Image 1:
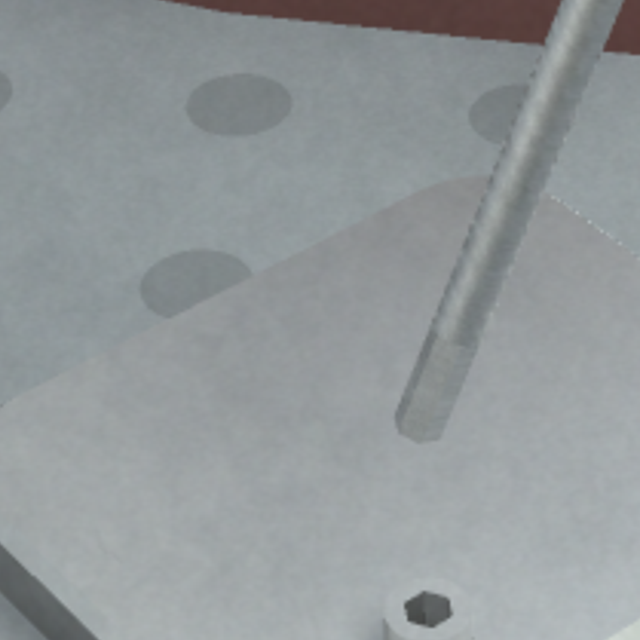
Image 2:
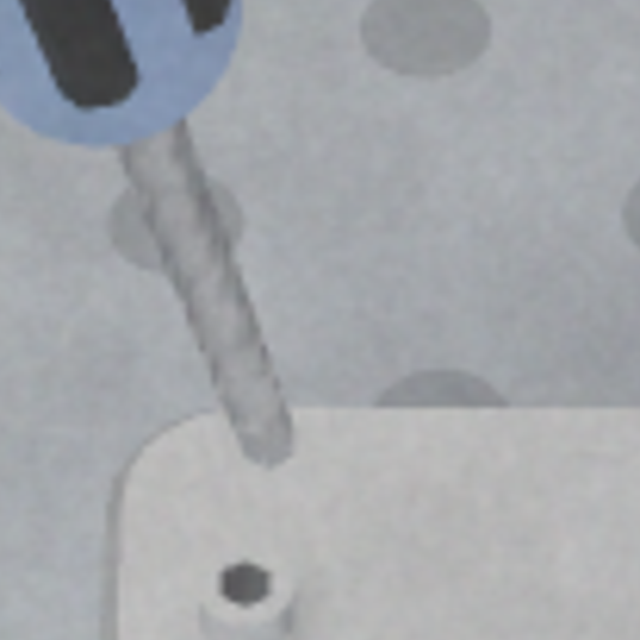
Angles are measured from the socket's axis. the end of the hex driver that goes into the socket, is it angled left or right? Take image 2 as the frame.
right
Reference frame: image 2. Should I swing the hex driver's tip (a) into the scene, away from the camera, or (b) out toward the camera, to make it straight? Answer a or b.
b
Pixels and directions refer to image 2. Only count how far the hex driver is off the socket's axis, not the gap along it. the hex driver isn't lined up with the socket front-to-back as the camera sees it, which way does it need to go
back, away from the camera
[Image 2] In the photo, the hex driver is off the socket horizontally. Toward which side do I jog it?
The left side
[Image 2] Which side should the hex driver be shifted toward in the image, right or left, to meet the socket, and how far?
Left, 2.1 mm
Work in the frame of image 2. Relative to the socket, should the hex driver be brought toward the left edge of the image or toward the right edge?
It should be brought toward the left edge.
